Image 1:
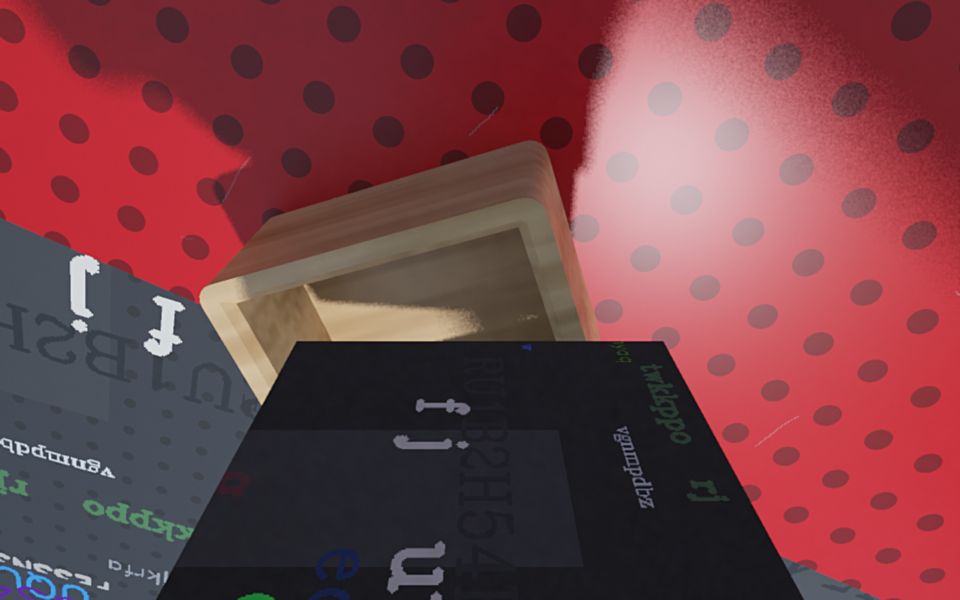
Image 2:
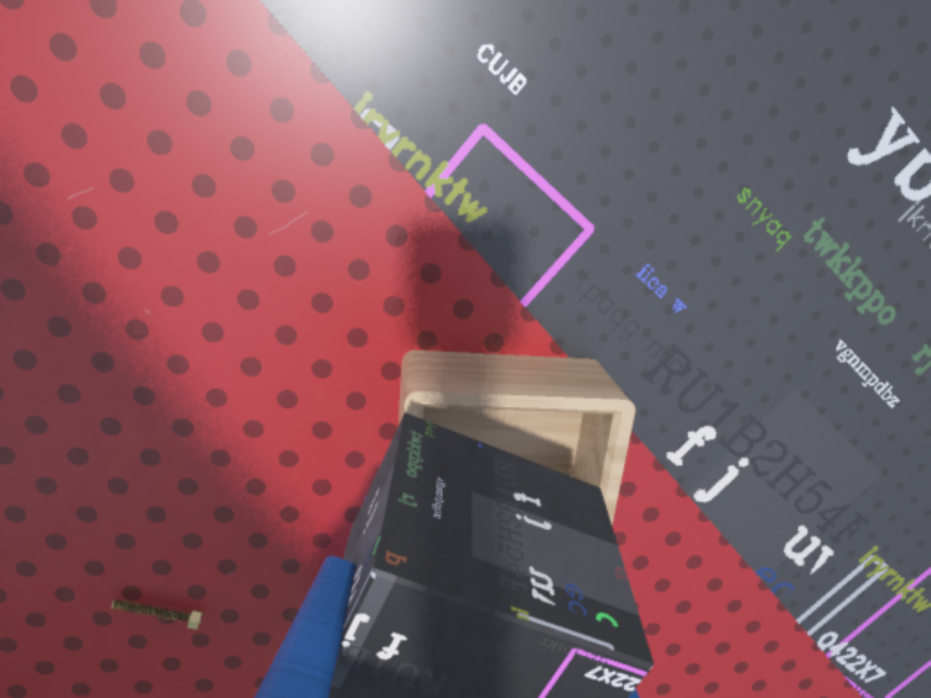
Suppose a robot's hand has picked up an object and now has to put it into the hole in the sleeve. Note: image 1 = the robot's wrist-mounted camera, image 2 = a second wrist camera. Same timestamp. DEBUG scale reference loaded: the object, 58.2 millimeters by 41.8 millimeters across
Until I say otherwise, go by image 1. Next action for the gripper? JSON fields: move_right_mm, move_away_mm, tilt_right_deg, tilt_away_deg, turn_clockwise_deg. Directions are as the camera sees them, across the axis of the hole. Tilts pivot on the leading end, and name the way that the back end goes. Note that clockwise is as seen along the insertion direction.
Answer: {"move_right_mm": -16.5, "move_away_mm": 4.6, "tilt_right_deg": -4, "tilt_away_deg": 6, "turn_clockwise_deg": -18}
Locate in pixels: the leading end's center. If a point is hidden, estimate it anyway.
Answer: (479, 445)
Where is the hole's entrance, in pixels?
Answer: (409, 363)
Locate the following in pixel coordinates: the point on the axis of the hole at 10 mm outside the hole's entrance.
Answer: (399, 393)
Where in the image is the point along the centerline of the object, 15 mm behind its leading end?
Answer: (479, 506)
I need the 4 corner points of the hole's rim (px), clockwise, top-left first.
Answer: (232, 308), (518, 231), (579, 416), (324, 466)
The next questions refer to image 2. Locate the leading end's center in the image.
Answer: (473, 507)
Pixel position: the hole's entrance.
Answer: (513, 475)
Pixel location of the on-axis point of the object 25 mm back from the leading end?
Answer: (473, 569)
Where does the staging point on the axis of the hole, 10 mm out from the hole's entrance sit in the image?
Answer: (519, 492)
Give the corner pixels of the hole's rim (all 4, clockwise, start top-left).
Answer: (424, 409), (615, 416), (593, 534), (414, 532)
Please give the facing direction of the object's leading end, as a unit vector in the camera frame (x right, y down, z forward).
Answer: [0.01, -0.41, 0.91]
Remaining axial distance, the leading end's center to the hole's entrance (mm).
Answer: 24.7 mm
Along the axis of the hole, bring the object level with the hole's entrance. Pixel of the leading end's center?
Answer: (464, 462)
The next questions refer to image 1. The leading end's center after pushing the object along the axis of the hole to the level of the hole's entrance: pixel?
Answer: (490, 363)
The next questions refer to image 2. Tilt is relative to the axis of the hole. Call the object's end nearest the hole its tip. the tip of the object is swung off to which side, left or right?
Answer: right
